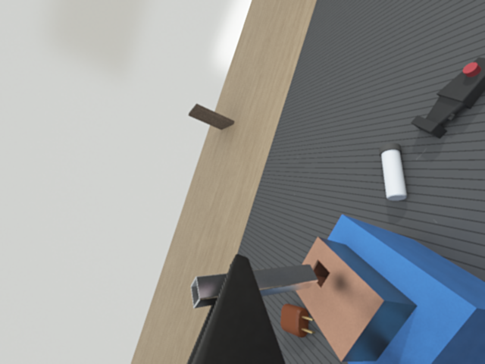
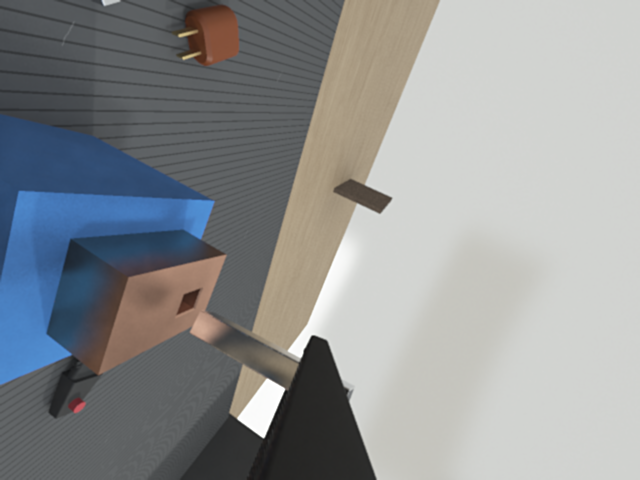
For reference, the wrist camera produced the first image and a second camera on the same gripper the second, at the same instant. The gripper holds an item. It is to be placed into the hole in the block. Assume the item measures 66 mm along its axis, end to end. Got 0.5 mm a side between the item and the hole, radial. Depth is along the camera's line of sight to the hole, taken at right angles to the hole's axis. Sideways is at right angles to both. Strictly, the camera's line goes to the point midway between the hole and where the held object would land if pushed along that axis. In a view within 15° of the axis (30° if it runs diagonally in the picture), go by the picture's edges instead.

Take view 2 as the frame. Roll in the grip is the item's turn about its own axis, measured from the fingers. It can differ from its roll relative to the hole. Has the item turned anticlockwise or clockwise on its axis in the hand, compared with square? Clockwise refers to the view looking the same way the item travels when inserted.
Clockwise
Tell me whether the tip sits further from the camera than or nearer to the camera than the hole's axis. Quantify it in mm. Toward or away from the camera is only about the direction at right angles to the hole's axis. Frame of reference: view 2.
Nearer, 4 mm
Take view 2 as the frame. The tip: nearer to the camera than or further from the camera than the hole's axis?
Nearer
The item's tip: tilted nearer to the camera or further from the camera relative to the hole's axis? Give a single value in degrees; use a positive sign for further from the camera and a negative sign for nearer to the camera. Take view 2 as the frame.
13
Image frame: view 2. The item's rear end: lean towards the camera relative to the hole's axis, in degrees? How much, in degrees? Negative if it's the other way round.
13
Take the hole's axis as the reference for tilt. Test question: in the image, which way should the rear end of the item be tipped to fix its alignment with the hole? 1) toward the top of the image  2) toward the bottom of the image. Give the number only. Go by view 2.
2
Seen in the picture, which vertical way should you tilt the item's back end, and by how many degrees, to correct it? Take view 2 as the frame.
Down, 4°
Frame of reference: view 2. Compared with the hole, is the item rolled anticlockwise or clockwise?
Clockwise
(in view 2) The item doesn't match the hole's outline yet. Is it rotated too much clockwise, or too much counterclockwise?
It's rotated too much clockwise.
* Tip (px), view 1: x=308, y=276
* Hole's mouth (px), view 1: x=318, y=273
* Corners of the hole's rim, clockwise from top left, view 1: x=318, y=260, x=328, y=272, x=319, y=287, x=309, y=274
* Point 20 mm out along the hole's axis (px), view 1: x=293, y=268
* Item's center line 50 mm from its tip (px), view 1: x=229, y=287
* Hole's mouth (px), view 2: x=189, y=302
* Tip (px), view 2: x=203, y=322
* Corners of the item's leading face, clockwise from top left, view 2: x=201, y=309, x=215, y=312, x=205, y=334, x=189, y=333
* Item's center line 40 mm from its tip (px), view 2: x=281, y=366
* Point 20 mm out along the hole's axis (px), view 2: x=225, y=325
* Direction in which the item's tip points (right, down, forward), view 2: [-0.87, -0.29, 0.39]
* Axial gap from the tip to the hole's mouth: 13 mm
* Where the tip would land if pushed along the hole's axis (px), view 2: x=180, y=307
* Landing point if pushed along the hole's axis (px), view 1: x=324, y=279
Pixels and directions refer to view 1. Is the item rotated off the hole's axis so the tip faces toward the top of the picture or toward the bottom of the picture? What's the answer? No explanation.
Up
